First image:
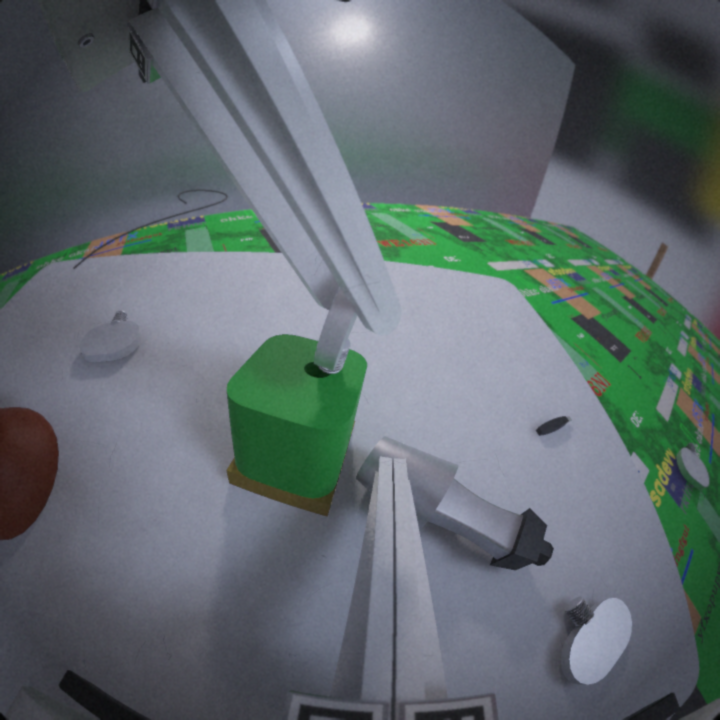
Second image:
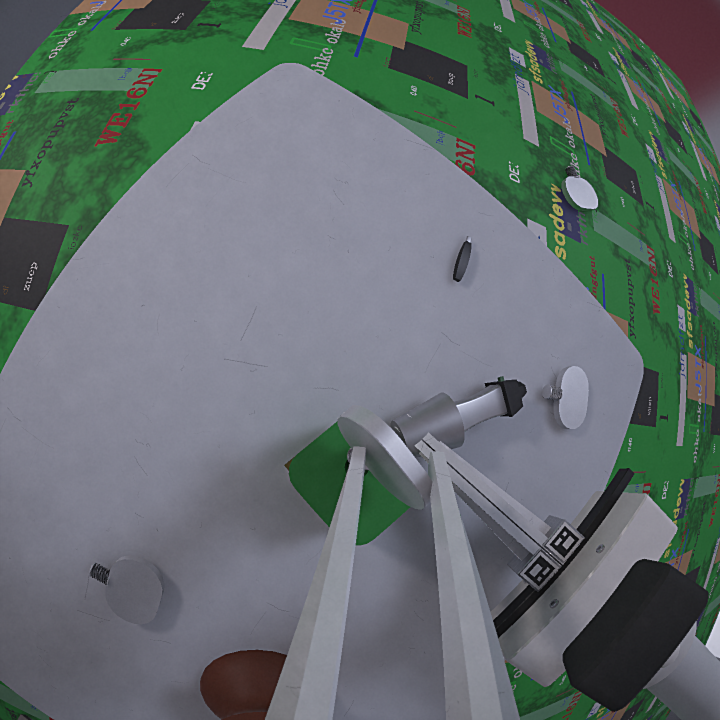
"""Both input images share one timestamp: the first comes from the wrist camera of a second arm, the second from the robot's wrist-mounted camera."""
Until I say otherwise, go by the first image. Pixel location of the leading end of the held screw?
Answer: (329, 364)

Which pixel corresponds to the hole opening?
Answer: (317, 369)

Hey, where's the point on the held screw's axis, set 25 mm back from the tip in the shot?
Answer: (347, 310)

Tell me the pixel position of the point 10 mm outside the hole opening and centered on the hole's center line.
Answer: (321, 345)

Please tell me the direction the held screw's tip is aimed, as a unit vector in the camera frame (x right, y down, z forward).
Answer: [-0.29, 0.69, 0.67]

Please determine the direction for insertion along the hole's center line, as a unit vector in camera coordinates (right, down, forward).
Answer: [-0.18, 0.84, 0.52]

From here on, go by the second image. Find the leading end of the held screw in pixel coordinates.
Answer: (357, 455)

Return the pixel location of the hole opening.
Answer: (356, 467)

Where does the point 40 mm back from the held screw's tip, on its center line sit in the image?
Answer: (403, 462)

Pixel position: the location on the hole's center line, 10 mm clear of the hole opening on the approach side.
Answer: (360, 468)

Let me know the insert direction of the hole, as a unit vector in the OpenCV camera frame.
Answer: [-0.15, 0.27, 0.95]

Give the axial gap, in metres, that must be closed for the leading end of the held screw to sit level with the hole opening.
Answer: 0.0012 m

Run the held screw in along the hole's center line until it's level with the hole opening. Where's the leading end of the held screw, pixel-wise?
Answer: (357, 455)

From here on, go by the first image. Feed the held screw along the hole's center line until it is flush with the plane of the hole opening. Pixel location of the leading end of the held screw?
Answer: (329, 366)

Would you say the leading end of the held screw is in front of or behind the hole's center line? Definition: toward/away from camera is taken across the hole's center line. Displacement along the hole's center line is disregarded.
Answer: Behind

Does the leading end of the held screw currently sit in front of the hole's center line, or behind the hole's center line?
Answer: Behind

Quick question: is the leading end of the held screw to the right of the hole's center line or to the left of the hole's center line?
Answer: Right

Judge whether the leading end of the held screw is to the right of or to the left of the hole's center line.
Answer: Right

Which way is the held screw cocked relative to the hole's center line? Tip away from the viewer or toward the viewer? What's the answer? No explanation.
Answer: Away

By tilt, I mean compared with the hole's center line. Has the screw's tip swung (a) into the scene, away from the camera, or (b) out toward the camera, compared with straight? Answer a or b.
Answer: a

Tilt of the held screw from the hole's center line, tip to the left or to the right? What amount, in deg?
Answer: Left, 7°

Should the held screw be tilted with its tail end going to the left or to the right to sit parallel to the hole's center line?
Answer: Left

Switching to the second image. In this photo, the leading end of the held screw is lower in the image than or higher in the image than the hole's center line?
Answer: Higher

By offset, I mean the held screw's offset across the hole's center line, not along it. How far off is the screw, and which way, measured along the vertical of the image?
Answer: 4.7 mm toward the top
